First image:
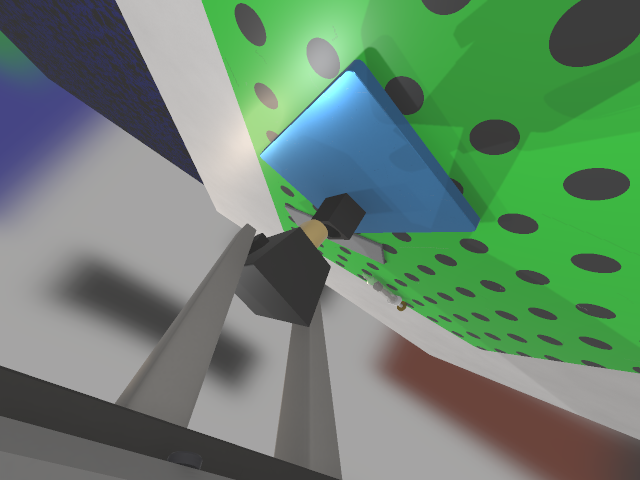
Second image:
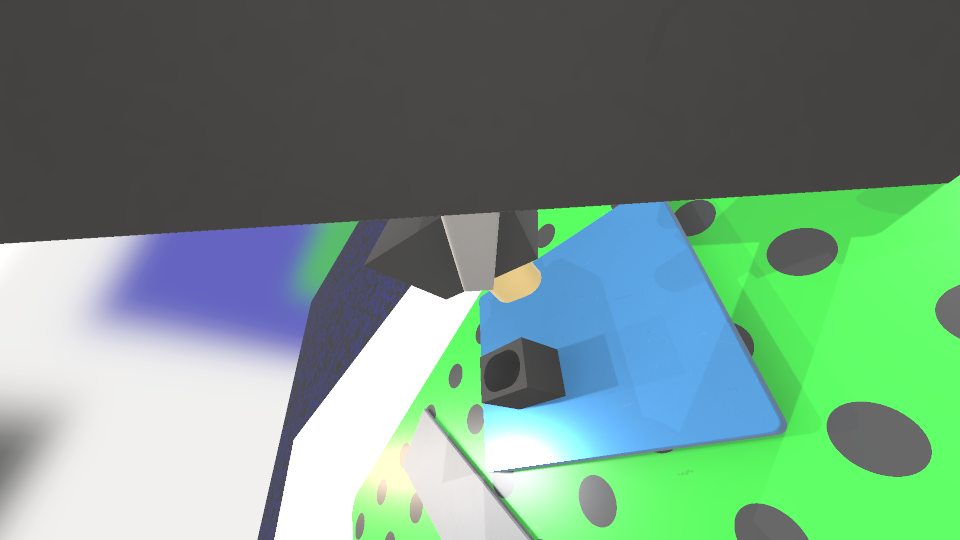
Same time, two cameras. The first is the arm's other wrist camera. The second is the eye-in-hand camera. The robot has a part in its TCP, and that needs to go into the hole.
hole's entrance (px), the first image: (328, 230)
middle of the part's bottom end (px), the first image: (314, 229)
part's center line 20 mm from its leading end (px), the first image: (289, 256)
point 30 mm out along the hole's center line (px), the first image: (302, 270)
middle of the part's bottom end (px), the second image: (519, 286)
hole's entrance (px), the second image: (501, 370)
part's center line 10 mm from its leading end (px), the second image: (503, 268)
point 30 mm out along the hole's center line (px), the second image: (435, 354)
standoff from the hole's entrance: 14.2 mm
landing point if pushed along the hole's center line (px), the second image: (546, 298)
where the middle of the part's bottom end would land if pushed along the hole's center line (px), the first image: (329, 207)

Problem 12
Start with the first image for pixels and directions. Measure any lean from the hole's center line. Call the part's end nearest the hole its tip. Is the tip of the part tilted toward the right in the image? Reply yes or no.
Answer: yes

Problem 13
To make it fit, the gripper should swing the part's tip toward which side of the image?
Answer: Left

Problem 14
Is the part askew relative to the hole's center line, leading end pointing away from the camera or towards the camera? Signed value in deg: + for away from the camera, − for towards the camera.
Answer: 16

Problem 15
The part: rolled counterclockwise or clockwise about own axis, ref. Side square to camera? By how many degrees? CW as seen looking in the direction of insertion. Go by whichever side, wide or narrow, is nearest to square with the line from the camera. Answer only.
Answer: 18° clockwise

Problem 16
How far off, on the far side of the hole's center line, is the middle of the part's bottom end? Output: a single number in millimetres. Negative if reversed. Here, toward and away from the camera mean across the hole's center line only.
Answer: -32.7

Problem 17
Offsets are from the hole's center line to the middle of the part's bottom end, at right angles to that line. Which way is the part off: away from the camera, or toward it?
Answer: toward

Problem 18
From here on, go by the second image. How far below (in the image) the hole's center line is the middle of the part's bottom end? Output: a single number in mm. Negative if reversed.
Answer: -31.1

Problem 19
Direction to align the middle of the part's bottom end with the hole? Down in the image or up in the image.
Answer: down
